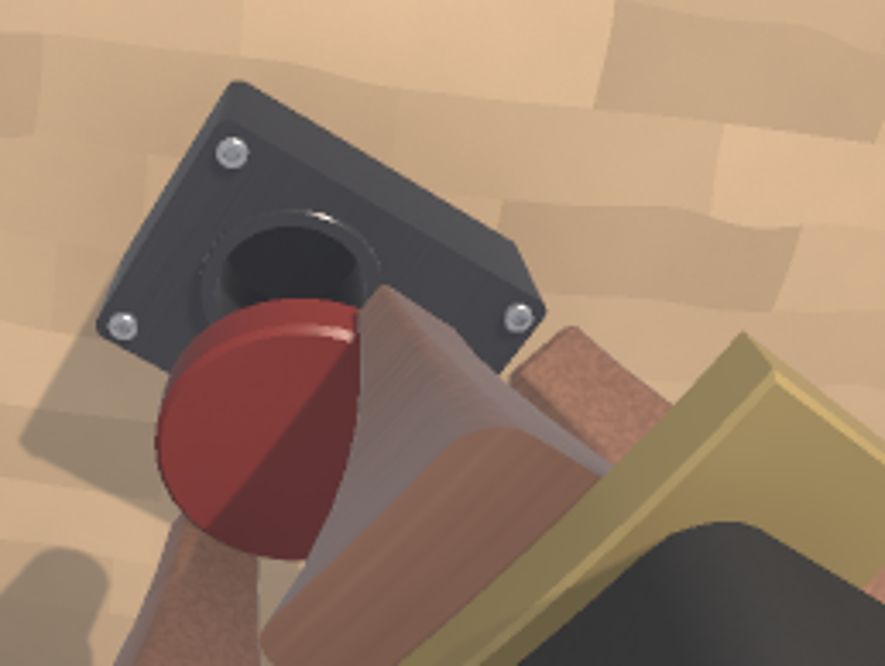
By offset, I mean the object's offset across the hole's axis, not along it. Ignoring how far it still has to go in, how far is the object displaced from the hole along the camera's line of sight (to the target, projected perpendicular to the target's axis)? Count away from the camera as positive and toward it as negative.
-3 mm

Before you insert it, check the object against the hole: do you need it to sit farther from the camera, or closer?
Farther

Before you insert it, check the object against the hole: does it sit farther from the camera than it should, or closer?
Closer

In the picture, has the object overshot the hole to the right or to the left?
It has overshot to the right.
